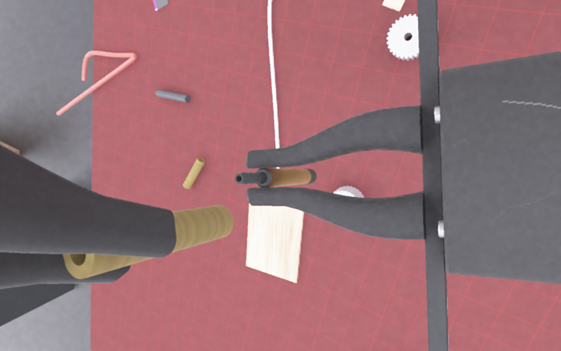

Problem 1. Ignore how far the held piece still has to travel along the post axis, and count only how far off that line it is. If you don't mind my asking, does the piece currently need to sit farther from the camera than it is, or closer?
farther
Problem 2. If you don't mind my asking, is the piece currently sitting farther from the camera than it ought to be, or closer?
closer
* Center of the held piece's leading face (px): (220, 221)
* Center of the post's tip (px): (238, 178)
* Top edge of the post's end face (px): (238, 173)
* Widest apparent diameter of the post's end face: 10 px
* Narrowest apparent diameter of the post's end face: 9 px
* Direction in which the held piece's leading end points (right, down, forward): [0.46, -0.02, 0.89]
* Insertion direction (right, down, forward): [0.44, -0.01, 0.90]
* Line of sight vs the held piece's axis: 38 degrees
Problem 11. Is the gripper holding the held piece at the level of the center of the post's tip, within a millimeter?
No
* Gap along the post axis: 18.0 mm
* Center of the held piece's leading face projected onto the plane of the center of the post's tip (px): (248, 214)
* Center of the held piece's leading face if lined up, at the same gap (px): (209, 179)
